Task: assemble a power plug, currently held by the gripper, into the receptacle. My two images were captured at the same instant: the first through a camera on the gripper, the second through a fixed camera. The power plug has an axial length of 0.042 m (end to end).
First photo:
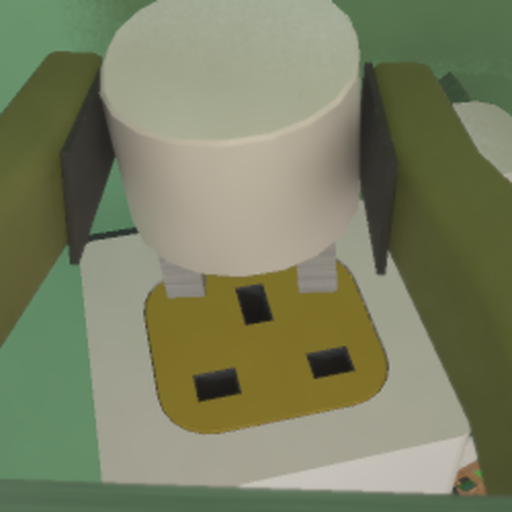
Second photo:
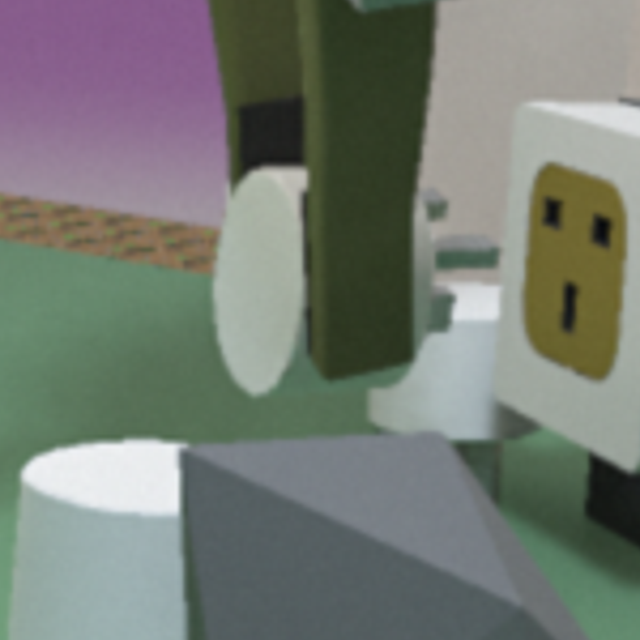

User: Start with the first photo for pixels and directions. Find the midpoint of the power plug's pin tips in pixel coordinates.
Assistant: (253, 245)
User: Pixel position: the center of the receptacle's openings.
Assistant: (262, 333)
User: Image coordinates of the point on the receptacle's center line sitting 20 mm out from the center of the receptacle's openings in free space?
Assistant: (263, 264)
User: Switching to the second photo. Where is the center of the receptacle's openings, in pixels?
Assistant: (572, 269)
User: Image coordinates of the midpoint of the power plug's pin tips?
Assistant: (457, 273)
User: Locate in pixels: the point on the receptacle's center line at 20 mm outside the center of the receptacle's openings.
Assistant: (480, 271)
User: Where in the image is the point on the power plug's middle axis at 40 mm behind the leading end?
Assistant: (265, 282)
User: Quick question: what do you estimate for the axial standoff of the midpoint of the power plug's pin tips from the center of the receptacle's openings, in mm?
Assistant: 25.6 mm
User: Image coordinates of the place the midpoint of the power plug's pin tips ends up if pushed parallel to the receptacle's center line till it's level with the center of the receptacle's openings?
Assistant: (576, 271)
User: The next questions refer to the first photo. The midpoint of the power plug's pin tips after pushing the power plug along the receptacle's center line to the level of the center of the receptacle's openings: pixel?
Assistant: (253, 335)
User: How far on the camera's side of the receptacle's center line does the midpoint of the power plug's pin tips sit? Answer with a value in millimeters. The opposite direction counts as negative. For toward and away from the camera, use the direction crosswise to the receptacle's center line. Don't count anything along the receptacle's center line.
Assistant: 0.5
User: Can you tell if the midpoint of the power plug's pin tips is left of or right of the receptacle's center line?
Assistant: left
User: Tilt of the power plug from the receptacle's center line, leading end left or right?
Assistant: right
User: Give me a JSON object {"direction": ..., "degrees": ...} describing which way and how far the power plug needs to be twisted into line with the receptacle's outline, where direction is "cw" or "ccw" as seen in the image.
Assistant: {"direction": "ccw", "degrees": 14}
